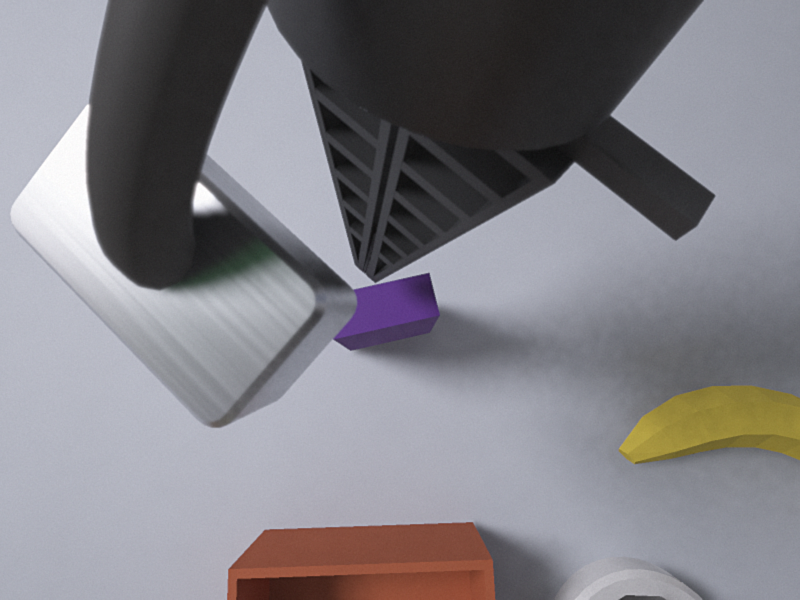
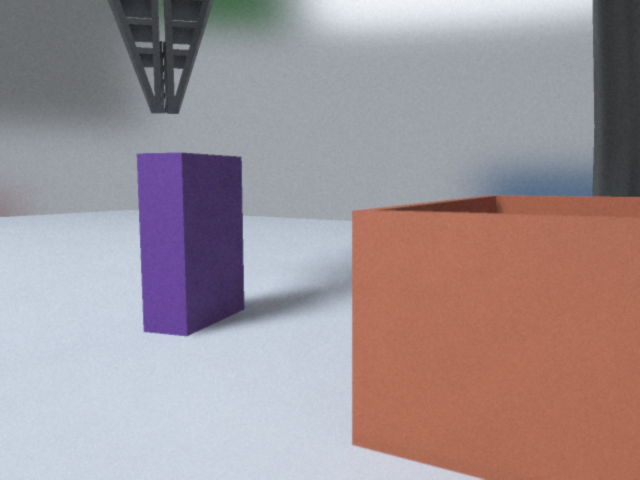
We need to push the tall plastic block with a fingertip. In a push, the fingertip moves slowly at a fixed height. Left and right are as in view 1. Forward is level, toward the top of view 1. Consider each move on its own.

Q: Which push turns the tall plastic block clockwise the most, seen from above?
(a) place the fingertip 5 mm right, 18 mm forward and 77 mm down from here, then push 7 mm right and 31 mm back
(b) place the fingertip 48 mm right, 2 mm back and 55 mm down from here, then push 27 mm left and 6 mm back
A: (a)

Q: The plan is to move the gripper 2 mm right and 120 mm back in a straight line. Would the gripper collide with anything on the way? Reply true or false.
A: false

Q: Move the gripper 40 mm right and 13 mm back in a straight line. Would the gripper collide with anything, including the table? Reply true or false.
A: false
